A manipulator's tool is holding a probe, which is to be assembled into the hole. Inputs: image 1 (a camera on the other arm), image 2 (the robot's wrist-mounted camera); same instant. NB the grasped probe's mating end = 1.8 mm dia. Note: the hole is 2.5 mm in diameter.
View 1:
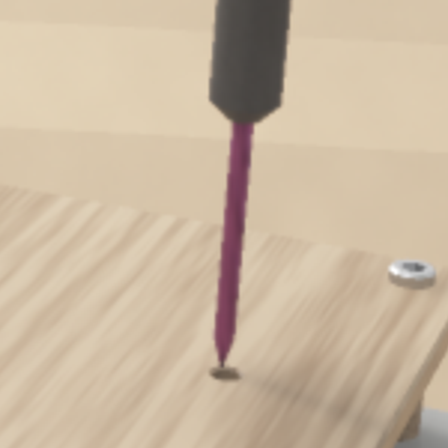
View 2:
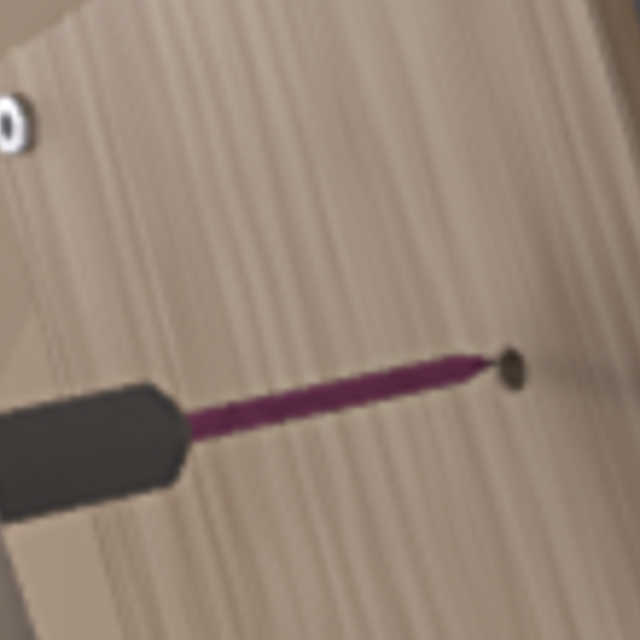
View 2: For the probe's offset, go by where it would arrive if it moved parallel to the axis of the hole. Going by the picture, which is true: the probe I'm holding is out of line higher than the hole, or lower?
higher
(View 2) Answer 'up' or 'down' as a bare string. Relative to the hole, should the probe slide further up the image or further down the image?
down
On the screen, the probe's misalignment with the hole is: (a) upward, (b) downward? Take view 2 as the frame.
(a) upward
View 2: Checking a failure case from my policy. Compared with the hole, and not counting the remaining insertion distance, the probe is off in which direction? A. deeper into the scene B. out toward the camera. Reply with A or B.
A
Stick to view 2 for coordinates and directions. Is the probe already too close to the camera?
No
